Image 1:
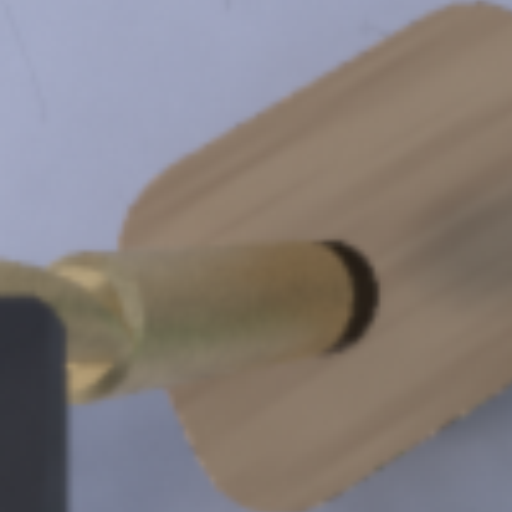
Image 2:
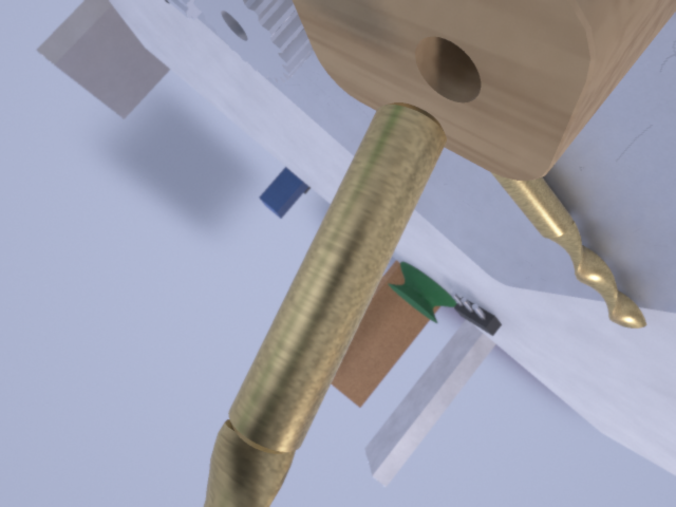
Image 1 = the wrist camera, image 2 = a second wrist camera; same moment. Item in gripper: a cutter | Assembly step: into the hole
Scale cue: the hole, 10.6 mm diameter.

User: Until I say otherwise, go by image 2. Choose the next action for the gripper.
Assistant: Swing the cutter's tail end 14 degrees left, pivoting on its leading end. Shift the cutter 0.9 mm left. Then guide it straight in.

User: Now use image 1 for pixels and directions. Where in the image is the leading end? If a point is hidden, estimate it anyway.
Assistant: (304, 298)

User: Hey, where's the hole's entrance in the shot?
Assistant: (325, 297)

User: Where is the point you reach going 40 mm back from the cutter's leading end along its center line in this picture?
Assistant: (106, 324)

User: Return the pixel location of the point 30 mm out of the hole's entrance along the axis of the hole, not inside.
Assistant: (280, 314)

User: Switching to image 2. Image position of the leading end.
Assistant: (413, 121)

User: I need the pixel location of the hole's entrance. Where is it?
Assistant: (446, 71)

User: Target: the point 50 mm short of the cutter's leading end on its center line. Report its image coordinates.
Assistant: (246, 466)

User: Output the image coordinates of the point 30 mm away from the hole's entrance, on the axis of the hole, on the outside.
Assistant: (303, 241)

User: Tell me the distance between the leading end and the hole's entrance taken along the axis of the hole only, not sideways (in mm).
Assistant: 8.1 mm

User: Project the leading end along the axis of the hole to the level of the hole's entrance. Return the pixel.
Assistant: (451, 77)

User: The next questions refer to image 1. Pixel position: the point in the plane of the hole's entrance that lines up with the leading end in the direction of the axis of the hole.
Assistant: (315, 294)

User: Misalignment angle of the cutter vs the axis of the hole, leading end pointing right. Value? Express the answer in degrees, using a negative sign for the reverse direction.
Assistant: 14
